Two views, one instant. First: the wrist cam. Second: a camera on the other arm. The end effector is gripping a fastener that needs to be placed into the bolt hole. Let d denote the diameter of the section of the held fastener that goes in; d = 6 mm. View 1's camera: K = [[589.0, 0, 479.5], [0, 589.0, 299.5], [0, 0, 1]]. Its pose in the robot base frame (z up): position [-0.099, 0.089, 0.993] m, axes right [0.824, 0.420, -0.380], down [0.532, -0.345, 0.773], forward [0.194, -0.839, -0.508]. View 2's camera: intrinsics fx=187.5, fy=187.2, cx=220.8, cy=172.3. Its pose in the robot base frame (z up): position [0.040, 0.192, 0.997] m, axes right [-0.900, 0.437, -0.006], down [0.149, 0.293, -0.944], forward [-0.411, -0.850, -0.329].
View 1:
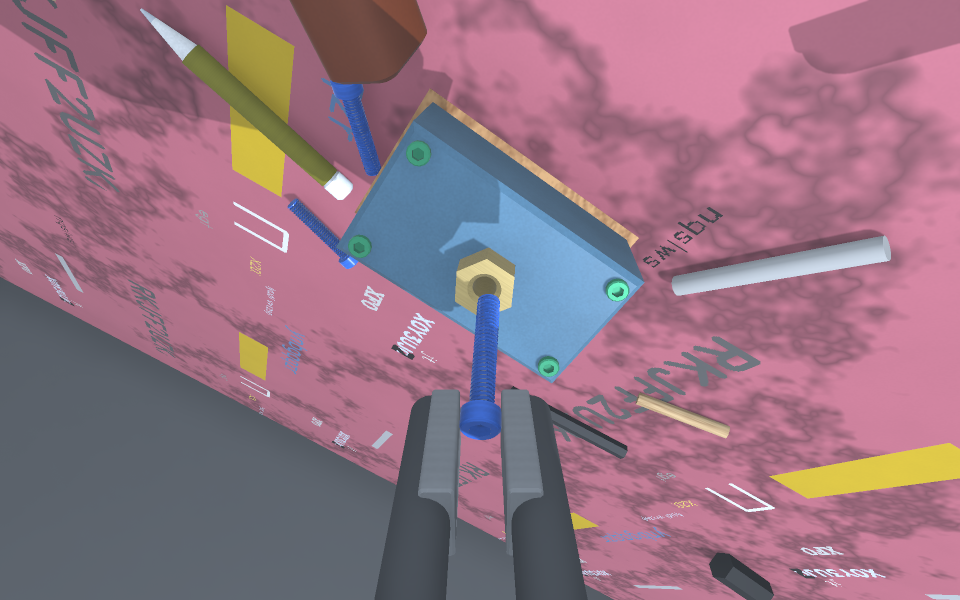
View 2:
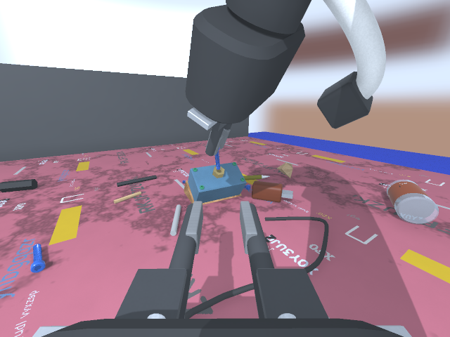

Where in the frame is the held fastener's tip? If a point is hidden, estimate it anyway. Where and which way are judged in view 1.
(488, 300)
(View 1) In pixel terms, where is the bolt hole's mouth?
(484, 289)
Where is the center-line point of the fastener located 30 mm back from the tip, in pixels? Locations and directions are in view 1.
(482, 398)
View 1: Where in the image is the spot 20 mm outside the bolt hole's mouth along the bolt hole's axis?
(478, 325)
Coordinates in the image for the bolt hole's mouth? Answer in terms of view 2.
(219, 170)
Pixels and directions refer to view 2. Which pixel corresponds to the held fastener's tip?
(218, 168)
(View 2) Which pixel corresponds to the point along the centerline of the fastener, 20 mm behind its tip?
(217, 157)
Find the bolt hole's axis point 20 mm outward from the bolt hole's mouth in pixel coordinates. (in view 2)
(222, 161)
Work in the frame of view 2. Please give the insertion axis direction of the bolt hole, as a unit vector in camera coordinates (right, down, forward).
[-0.24, 0.61, 0.75]
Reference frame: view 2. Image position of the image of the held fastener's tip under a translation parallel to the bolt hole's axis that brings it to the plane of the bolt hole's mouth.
(217, 170)
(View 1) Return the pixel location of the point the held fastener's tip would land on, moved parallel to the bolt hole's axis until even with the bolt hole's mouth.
(489, 294)
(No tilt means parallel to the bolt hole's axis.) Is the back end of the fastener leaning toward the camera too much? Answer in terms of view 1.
No
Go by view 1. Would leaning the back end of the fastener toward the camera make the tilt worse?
No
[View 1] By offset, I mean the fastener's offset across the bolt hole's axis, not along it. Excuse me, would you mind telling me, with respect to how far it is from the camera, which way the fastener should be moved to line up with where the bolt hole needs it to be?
Nearer the camera
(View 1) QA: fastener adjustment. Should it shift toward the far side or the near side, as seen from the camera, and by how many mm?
Near side, 1.2 mm
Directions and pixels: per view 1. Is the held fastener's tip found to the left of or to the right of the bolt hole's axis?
right
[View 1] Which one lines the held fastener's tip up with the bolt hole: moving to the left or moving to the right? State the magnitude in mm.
left, 1.6 mm
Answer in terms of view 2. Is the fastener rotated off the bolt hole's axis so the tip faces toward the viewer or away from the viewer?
toward
